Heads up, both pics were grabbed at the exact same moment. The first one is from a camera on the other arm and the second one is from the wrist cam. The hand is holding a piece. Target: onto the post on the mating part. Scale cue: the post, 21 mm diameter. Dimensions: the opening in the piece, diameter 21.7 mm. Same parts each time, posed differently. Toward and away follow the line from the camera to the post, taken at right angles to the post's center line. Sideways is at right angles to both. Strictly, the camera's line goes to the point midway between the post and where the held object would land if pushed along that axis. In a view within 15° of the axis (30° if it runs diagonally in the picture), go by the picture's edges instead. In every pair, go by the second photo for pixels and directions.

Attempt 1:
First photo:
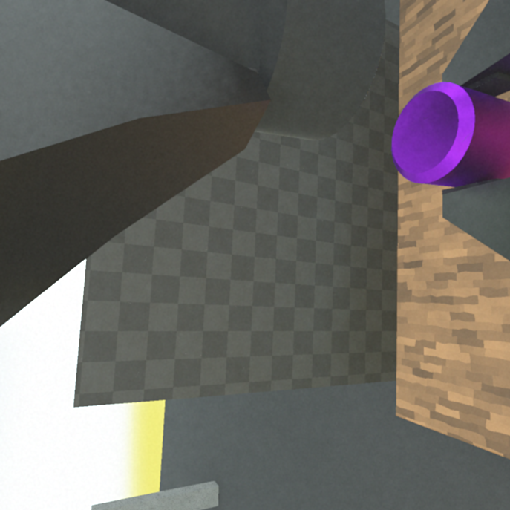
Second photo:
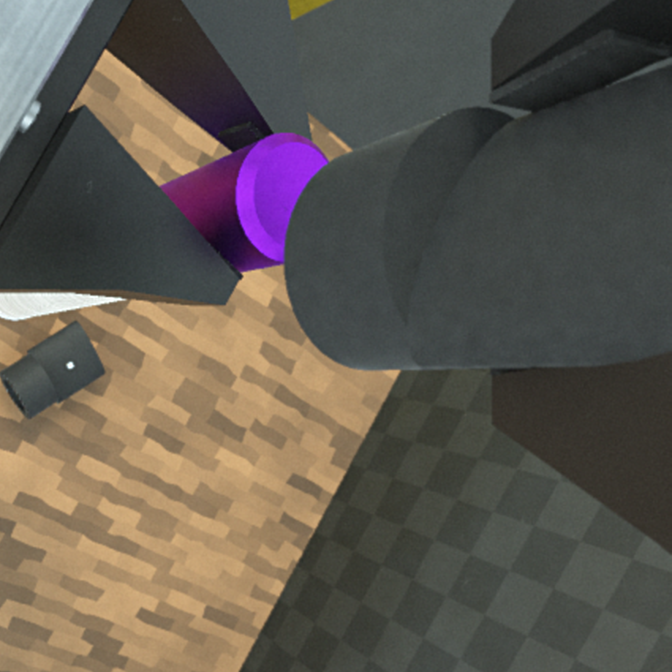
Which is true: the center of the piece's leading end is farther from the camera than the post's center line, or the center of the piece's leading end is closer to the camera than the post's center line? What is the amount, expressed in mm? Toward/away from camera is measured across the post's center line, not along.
Closer, 6.0 mm
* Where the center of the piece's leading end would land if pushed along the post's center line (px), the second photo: (280, 278)
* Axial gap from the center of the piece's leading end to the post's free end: 21.6 mm

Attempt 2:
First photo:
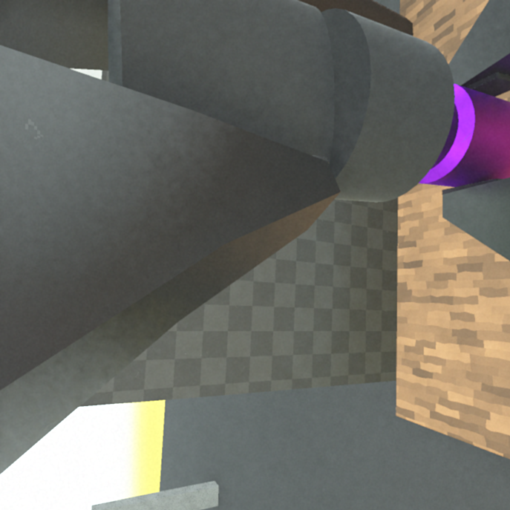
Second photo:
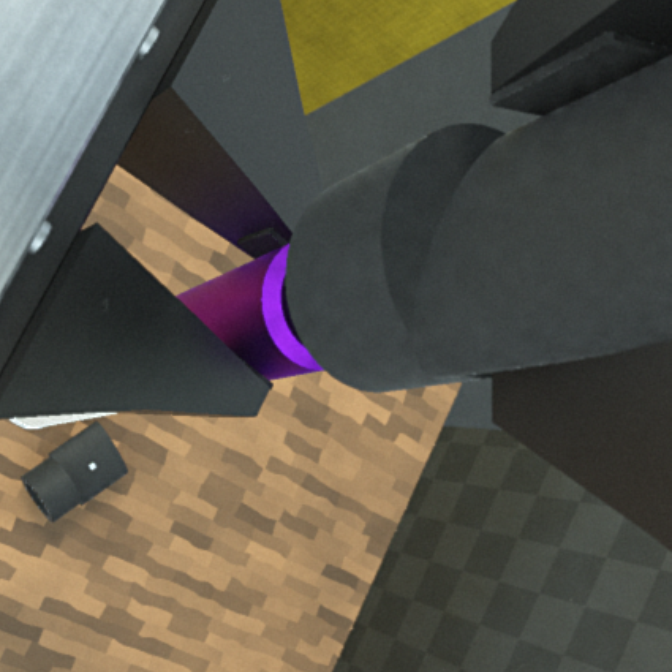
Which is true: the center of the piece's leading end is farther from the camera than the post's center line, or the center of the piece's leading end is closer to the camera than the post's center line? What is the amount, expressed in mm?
0.0 mm
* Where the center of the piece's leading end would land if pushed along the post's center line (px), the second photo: (326, 301)
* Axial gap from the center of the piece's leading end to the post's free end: 10.7 mm

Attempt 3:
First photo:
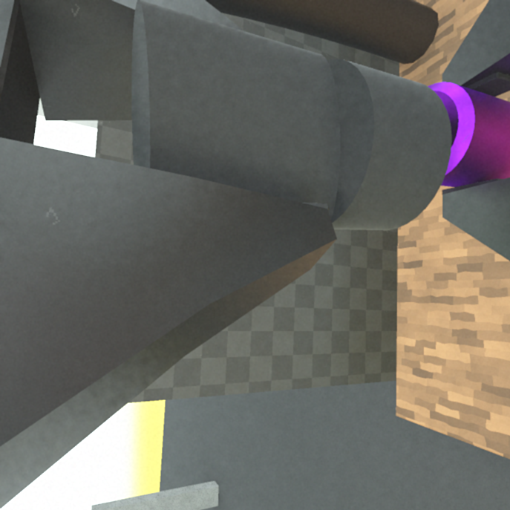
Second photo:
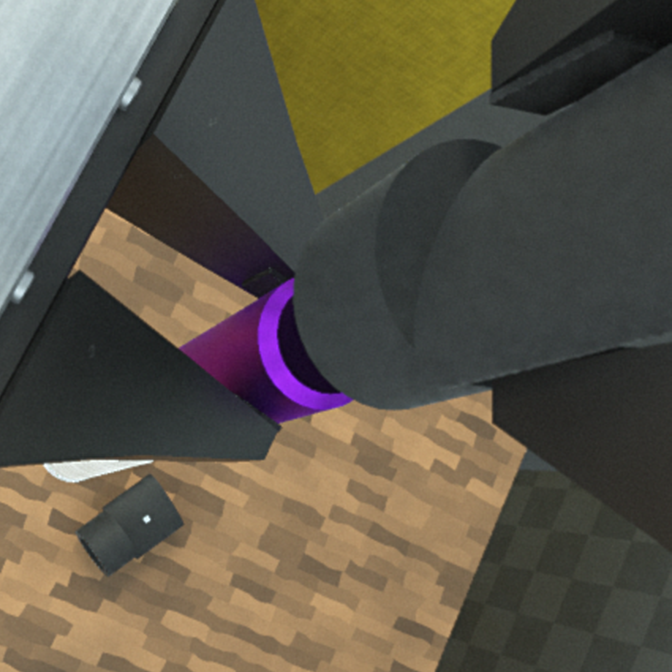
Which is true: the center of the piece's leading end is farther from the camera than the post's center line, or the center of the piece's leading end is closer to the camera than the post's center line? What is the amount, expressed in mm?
Farther, 6.4 mm
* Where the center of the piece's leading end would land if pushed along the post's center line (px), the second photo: (358, 318)
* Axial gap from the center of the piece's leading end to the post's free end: 7.0 mm
